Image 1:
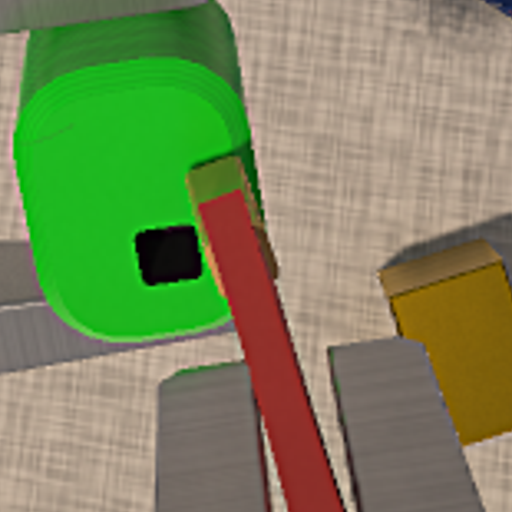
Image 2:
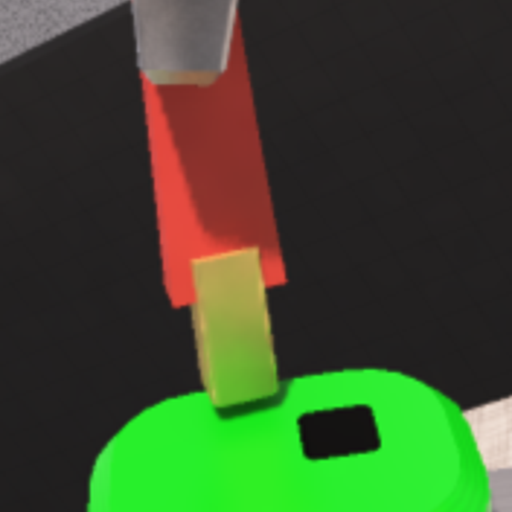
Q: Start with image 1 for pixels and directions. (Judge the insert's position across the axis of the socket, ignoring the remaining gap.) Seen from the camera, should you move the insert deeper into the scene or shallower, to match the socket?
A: Deeper
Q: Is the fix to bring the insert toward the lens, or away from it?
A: Away from the lens, 6.6 mm.
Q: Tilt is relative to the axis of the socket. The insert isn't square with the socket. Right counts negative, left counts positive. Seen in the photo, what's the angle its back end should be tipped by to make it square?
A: 6°
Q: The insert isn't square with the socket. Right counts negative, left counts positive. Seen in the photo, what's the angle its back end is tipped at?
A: -6°
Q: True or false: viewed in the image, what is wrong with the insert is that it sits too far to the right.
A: True
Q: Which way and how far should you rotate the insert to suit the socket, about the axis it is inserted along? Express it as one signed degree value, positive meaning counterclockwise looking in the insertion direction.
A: -10°
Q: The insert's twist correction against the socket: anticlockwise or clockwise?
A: The twist correction is clockwise.
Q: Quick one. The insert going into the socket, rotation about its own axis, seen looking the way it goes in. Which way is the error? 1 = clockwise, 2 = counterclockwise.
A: 2
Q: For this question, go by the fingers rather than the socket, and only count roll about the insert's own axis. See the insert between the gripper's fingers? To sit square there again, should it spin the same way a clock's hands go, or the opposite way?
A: It should spin the same way as a clock's hands, by 10°.
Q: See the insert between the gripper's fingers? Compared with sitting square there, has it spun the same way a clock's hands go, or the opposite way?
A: It has spun the opposite way to a clock's hands, by 10°.
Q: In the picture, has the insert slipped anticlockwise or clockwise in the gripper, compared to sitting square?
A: anticlockwise
